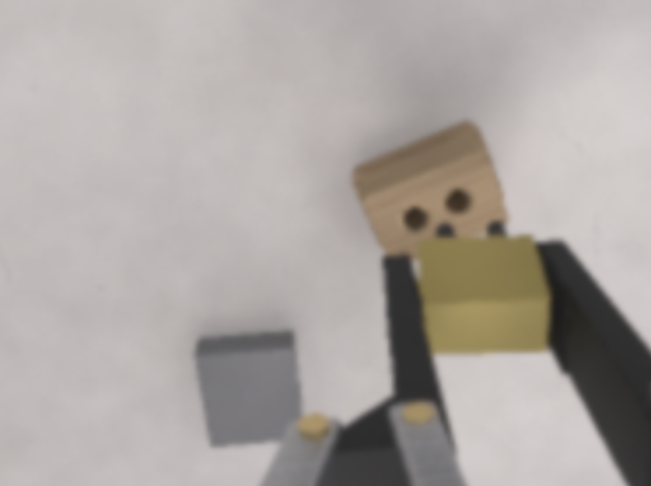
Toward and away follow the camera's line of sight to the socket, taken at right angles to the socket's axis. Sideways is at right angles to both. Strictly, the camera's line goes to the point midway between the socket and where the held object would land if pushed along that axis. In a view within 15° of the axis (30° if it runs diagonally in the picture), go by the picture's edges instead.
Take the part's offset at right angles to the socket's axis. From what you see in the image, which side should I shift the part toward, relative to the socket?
The left
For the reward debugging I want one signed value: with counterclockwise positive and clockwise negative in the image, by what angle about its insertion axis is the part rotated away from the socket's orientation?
-18.1°
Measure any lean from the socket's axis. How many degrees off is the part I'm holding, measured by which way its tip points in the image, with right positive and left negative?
8.0°
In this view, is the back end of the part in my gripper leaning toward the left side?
Yes
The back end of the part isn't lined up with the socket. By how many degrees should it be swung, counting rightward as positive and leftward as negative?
+8.0°
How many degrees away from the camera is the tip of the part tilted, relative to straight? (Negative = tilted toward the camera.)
-3.0°
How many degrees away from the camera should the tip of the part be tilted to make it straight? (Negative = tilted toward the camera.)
3.0°
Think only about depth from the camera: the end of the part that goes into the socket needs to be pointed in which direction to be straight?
Away from the camera
